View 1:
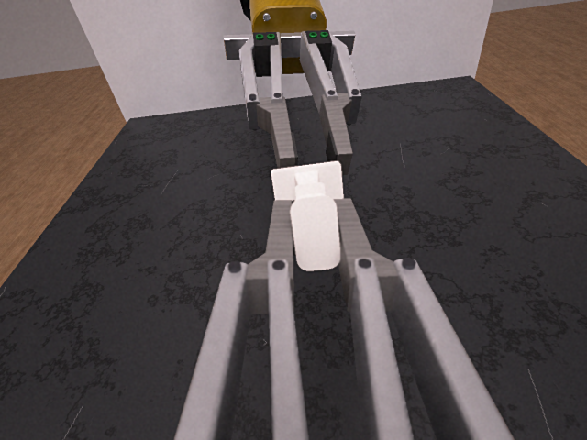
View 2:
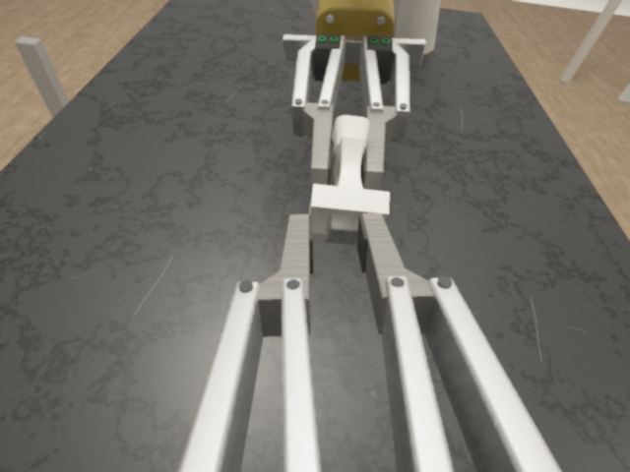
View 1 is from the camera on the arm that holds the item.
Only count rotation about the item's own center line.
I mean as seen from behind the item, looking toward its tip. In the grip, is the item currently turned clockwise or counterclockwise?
Counterclockwise

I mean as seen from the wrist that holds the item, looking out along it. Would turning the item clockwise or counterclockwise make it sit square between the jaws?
Clockwise

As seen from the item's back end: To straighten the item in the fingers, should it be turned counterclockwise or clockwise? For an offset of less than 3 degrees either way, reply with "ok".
Clockwise

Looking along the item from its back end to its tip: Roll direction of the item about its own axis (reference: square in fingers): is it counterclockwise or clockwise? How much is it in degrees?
6 degrees counterclockwise
